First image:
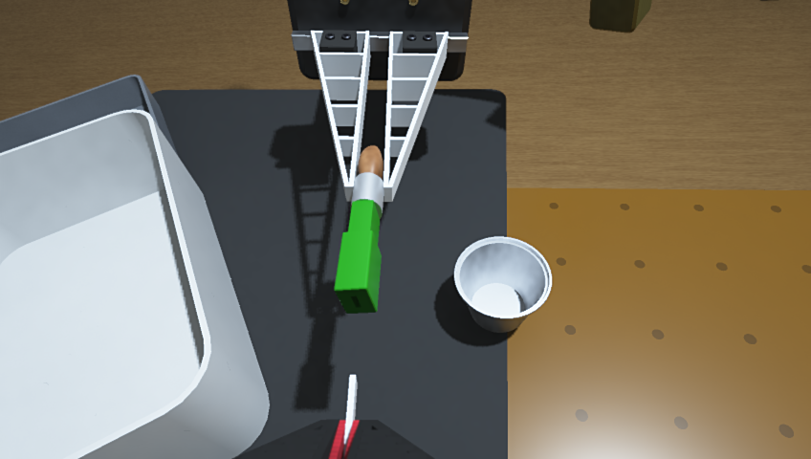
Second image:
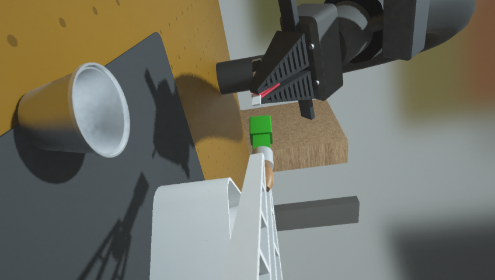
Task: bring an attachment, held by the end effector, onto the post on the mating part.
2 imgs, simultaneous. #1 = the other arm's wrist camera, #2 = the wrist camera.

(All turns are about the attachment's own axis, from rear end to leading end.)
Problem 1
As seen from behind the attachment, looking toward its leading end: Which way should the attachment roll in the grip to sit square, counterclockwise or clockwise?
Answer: Counterclockwise

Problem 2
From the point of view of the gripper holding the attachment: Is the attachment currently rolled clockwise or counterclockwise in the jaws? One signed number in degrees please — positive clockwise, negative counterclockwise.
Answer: 10

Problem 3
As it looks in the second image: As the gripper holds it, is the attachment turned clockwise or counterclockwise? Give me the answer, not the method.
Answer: Clockwise

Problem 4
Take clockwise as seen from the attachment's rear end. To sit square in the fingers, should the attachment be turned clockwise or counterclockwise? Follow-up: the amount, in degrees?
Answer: 10° counterclockwise
